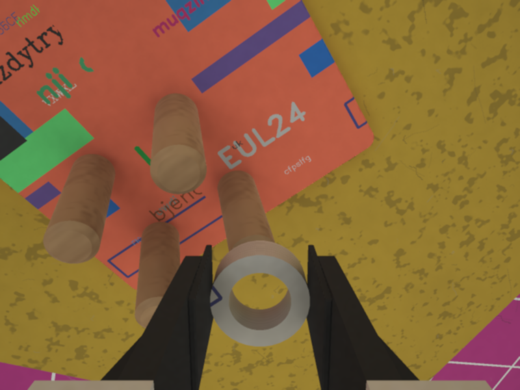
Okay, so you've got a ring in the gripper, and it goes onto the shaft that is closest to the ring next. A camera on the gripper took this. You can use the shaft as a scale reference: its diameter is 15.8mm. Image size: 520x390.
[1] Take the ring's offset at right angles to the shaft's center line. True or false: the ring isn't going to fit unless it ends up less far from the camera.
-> True
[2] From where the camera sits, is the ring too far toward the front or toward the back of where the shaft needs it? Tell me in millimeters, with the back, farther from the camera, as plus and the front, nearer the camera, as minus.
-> +1.6 mm
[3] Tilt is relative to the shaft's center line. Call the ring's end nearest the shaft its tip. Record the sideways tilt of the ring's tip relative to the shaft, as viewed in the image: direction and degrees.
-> Right, 6°
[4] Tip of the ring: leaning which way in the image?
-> Right
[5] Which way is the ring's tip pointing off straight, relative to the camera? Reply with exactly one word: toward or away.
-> away
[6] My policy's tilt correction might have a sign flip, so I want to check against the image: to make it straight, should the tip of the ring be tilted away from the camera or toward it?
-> The tip should be tilted toward the camera.
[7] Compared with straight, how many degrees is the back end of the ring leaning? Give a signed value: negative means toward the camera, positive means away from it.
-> -19°
